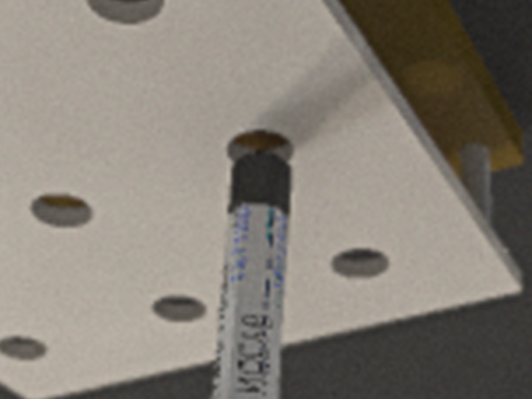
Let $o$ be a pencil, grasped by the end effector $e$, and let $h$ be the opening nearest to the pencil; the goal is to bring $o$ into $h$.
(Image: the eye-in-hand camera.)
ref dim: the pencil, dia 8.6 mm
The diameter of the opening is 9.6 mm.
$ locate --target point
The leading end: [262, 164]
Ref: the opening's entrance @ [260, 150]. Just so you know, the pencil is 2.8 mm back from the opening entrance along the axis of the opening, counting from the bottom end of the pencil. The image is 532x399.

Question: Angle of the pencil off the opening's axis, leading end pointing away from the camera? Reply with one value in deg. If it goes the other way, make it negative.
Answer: -2

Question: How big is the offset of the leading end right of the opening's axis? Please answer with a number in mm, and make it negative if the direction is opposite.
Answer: 0.4

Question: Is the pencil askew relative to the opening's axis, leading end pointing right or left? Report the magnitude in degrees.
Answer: 3° right

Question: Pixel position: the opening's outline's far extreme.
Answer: [259, 170]

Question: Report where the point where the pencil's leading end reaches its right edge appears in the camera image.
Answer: [285, 165]

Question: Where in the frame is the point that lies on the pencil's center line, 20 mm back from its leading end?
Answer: [252, 293]

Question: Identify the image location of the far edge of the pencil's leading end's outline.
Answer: [262, 177]

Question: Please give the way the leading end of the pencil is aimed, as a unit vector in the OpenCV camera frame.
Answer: [0.07, -0.95, 0.32]

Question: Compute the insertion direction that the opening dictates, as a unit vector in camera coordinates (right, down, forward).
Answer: [0.02, -0.93, 0.36]

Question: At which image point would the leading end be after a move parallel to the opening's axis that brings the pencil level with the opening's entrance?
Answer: [262, 147]

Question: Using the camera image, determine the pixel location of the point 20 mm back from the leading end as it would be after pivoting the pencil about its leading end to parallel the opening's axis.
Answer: [259, 290]
